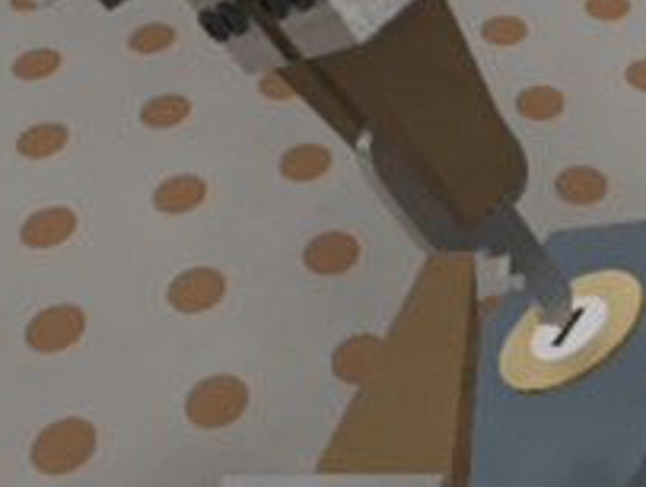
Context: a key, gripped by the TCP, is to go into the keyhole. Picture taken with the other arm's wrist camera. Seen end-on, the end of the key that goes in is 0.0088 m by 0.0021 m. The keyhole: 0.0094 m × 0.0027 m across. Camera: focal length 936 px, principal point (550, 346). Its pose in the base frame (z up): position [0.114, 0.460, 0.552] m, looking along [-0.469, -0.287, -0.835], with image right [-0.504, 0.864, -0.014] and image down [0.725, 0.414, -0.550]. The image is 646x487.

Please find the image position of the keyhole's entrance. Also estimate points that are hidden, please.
(568, 327)

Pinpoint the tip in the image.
(564, 321)

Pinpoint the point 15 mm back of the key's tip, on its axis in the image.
(514, 253)

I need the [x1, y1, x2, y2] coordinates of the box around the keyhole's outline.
[548, 307, 587, 347]

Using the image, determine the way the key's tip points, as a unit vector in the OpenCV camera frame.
[0.52, 0.69, 0.50]

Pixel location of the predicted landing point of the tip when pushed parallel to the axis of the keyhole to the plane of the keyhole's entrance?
(575, 336)

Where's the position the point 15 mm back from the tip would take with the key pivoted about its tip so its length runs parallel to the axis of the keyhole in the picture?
(514, 253)

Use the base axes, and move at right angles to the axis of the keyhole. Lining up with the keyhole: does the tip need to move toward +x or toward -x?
-x

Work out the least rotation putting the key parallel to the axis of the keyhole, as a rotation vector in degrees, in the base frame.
[0, 0, 0]

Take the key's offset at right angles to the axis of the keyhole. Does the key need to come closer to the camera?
No.

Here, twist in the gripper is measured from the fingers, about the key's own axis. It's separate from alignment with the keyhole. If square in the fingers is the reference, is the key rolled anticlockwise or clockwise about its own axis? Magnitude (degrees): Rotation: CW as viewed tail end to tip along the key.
Hard to tell from this view: probably between 3° anticlockwise and 31° anticlockwise. I'd look again from closer, or from another side.

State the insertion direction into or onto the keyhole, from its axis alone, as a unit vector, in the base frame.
[0.00, 0.59, -0.81]

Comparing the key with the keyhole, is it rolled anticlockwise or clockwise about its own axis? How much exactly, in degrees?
Can't tell exactly from this view: probably between 13° clockwise and 15° anticlockwise. I'd look again from closer, or from another side.

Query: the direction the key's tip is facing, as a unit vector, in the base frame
[0.00, 0.59, -0.81]
